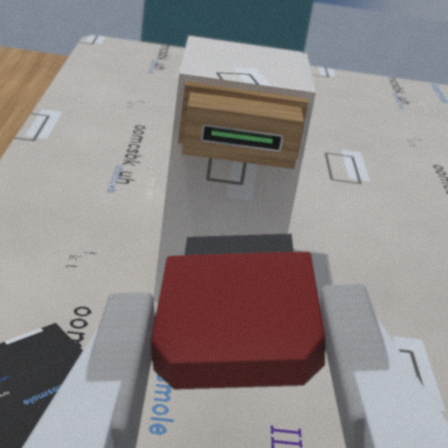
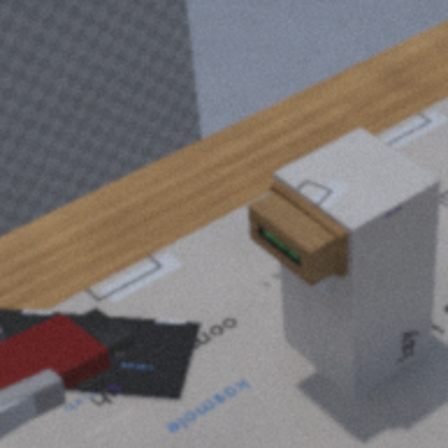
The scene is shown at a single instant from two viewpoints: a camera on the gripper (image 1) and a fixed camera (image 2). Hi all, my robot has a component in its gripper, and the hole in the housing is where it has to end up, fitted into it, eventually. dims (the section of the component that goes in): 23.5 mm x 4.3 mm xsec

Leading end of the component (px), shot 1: (239,243)
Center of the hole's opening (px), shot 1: (242,138)
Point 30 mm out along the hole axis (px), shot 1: (241,182)
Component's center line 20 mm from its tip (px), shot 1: (239,289)
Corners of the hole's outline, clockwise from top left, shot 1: (204,125), (281,136), (279,150), (202,139)
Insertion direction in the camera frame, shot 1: [0.00, -0.44, 0.90]
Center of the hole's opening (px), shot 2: (279,245)
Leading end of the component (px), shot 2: (116,325)
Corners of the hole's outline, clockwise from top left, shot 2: (258,224), (299,257), (300,267), (258,234)
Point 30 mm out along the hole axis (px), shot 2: (211,283)
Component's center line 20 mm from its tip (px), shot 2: (63,351)
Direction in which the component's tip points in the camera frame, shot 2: [0.77, -0.40, 0.50]
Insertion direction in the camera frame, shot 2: [0.77, -0.46, 0.46]
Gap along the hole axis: 68.3 mm
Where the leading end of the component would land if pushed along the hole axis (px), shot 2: (277,236)
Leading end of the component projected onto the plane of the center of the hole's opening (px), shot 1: (241,126)

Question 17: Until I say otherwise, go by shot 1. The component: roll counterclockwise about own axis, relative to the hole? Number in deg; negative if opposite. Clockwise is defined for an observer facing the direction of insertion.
10

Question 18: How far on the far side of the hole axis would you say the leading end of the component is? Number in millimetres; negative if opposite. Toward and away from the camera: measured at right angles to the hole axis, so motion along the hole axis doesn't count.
-3.9

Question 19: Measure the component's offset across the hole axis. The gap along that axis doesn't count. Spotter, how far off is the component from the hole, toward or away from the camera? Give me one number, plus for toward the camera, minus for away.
+3.9 mm

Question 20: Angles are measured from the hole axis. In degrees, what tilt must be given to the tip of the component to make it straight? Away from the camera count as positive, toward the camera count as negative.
-4°

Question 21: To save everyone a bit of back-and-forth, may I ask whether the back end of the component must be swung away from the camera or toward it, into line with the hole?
Away

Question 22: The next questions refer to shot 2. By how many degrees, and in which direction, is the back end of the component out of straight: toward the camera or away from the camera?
3°, toward the camera

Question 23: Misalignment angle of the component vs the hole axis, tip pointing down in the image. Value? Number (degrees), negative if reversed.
3
